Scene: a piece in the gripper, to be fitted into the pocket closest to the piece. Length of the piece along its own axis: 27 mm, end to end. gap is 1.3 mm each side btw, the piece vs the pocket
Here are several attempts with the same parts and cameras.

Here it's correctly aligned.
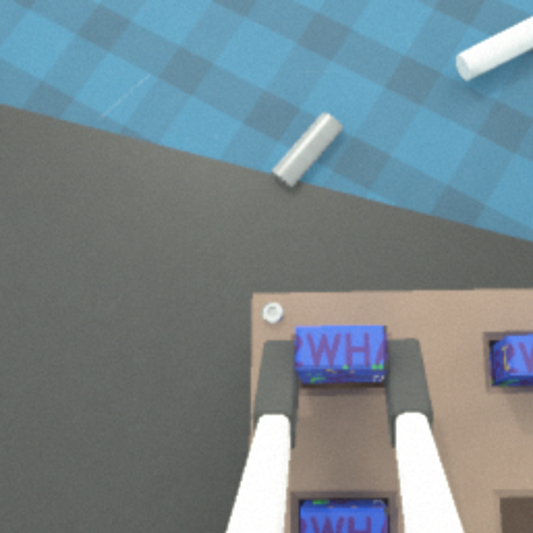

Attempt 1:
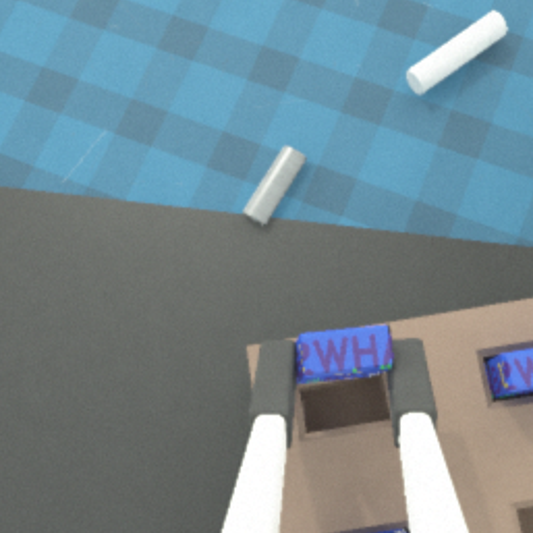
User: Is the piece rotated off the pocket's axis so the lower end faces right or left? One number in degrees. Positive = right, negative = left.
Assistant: -8.0

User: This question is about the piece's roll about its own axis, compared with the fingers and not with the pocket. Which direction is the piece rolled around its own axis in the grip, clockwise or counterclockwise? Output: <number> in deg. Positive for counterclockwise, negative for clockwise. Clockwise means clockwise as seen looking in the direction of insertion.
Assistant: 6.3

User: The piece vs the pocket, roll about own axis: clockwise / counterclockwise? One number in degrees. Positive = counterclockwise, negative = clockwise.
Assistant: -2.3

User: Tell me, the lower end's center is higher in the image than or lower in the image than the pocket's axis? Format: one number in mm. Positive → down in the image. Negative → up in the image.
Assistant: -10.1

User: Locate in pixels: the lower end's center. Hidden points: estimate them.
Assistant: [332, 361]

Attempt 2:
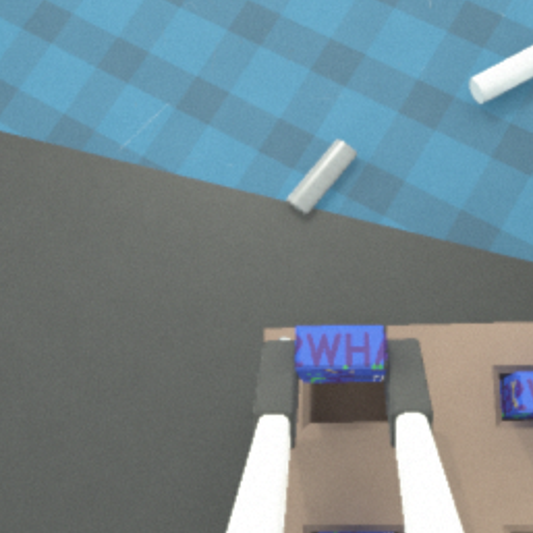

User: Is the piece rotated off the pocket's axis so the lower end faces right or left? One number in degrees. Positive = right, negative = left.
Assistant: -2.8

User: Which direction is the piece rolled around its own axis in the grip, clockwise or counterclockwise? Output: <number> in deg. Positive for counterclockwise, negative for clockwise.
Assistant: 0.0

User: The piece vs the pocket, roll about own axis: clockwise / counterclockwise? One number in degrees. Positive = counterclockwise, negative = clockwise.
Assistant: 0.0

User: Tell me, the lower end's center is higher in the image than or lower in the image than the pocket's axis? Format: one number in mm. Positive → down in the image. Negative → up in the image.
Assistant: -8.4

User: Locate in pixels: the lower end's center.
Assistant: [341, 363]

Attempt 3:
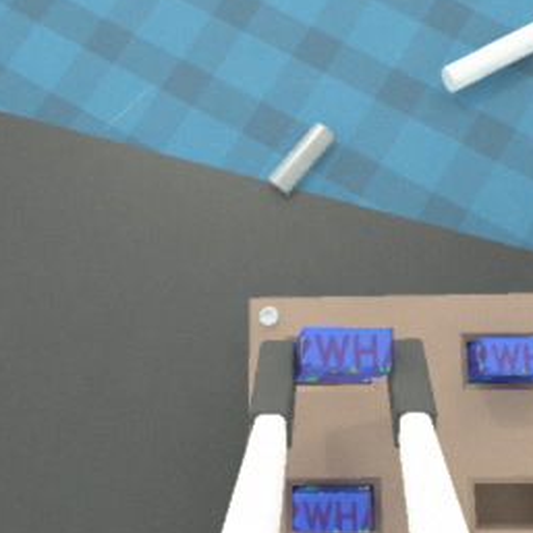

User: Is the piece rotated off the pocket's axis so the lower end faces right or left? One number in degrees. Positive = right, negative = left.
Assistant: -8.4

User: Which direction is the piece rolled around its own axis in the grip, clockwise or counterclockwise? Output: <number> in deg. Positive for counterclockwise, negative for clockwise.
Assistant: 0.0

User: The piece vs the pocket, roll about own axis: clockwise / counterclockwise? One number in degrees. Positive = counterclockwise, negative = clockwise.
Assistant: 0.0

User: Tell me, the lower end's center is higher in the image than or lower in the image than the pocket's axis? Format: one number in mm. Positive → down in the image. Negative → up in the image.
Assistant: 1.9

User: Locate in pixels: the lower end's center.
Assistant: [332, 363]

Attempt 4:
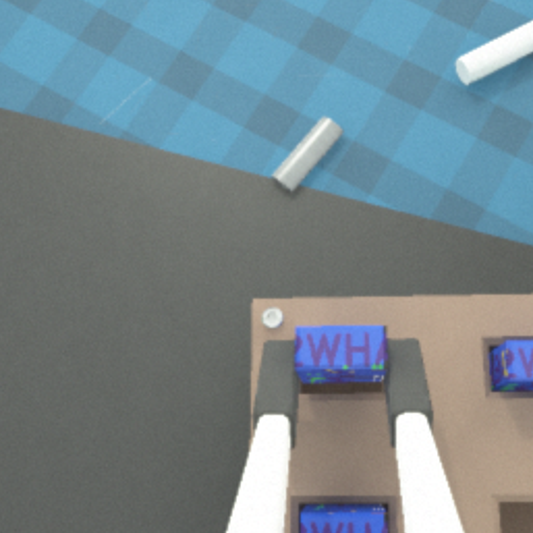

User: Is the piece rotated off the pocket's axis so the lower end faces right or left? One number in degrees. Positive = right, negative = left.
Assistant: -0.1

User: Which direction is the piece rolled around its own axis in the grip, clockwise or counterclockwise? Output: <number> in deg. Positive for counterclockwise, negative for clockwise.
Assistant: 0.0

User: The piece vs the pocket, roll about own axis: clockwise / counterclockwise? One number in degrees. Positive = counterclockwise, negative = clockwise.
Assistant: 0.0

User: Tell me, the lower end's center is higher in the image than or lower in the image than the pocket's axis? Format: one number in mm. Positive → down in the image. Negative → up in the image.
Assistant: -1.2

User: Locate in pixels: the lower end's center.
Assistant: [341, 363]

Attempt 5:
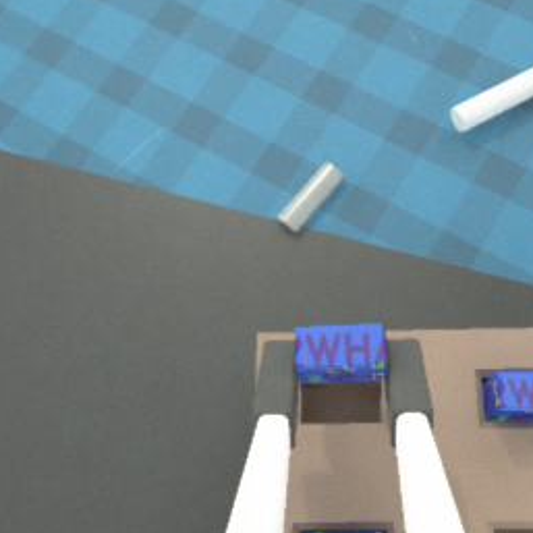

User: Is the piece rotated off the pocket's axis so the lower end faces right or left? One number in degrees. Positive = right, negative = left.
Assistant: -0.9

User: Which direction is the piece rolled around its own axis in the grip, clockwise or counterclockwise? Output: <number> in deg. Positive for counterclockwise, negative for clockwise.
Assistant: 1.5

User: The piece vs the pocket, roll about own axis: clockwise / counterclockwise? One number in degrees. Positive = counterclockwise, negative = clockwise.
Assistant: 1.5

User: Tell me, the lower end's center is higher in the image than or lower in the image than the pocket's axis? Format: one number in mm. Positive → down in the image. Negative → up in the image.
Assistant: -7.6

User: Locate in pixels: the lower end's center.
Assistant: [341, 364]

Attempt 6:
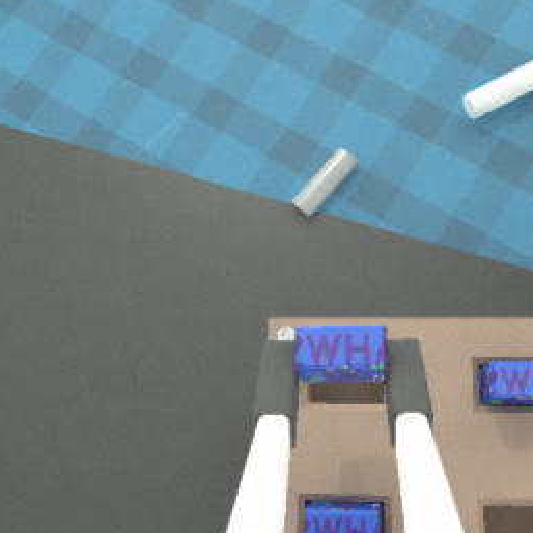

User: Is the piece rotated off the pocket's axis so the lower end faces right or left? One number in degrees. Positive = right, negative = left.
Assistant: -2.7

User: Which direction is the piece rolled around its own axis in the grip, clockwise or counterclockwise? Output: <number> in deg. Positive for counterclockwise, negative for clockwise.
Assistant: 0.0

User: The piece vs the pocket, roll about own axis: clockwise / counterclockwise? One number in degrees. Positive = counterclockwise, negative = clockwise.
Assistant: 1.6

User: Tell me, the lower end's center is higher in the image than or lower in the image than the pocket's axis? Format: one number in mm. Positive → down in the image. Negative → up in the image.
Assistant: -2.2

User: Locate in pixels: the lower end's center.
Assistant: [341, 363]

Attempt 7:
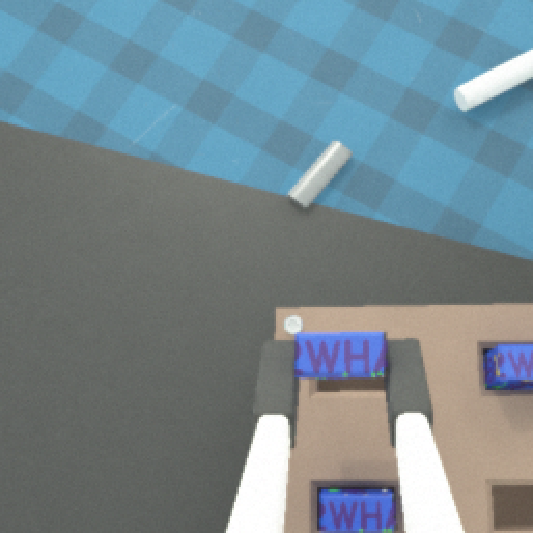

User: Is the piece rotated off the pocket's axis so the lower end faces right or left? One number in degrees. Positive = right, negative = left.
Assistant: 0.5

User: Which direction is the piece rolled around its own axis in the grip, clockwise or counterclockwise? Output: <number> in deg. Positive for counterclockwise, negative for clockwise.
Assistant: 0.1

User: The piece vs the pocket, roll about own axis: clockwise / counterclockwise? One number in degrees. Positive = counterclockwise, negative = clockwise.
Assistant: 0.0

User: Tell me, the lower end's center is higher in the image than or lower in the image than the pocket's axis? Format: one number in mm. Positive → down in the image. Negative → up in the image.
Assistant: 0.4

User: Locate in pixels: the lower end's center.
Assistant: [341, 359]
